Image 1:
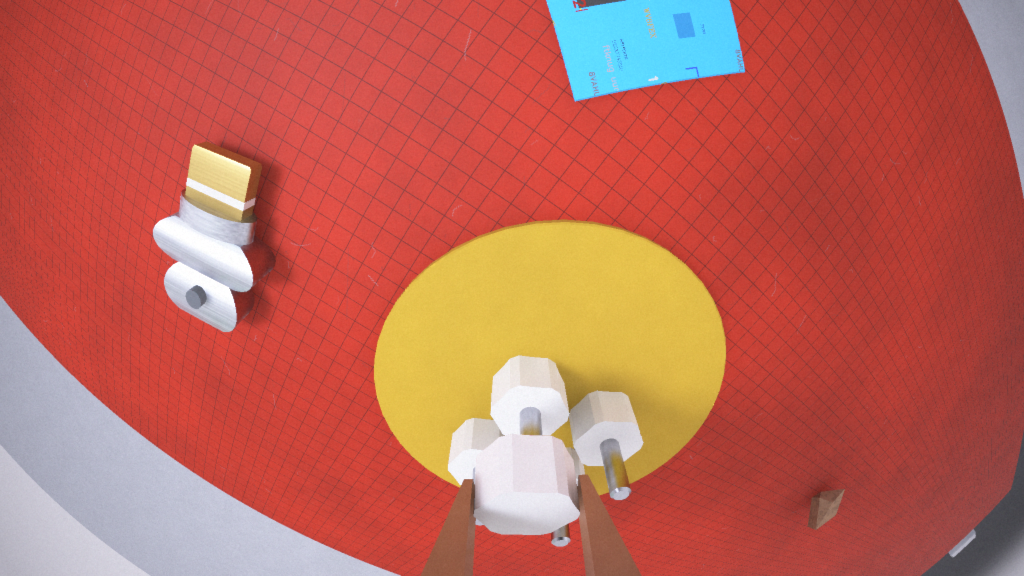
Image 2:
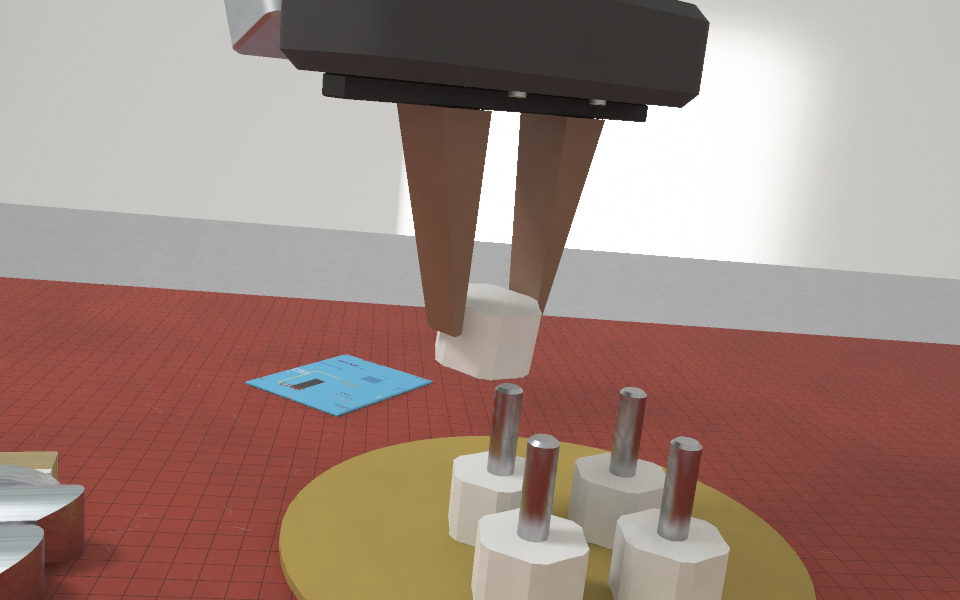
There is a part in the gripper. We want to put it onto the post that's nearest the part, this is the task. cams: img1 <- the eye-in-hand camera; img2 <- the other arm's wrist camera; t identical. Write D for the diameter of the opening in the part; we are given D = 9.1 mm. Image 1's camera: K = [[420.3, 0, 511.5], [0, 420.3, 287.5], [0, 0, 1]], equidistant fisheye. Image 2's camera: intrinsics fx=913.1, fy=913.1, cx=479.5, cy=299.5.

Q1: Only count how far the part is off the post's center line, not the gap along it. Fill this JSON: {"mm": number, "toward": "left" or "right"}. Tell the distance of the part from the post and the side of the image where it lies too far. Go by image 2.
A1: {"mm": 9.9, "toward": "left"}
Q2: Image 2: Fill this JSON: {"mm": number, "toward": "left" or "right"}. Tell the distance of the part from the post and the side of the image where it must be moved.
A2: {"mm": 9.9, "toward": "right"}
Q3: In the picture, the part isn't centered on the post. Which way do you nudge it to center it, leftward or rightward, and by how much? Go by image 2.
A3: Rightward, 9.9 mm
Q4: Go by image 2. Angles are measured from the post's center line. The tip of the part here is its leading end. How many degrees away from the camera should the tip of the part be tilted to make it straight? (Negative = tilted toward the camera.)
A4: -4°
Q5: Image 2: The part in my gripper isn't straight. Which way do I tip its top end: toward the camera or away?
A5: Away from the camera.
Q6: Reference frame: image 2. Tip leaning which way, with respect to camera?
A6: Away from the camera.
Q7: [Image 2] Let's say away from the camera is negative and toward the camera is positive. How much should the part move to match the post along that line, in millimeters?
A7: +5.6 mm
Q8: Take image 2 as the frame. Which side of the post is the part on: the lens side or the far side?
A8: the far side
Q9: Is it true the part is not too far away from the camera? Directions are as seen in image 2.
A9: No
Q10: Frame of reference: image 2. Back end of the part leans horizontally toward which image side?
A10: Right
